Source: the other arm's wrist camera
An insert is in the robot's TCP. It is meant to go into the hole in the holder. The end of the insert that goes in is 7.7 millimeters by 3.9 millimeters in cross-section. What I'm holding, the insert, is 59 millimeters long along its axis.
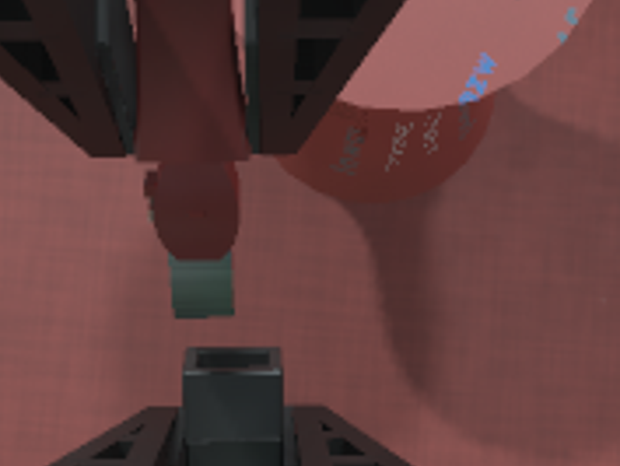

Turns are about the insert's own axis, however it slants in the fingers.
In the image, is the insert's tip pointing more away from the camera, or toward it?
Away
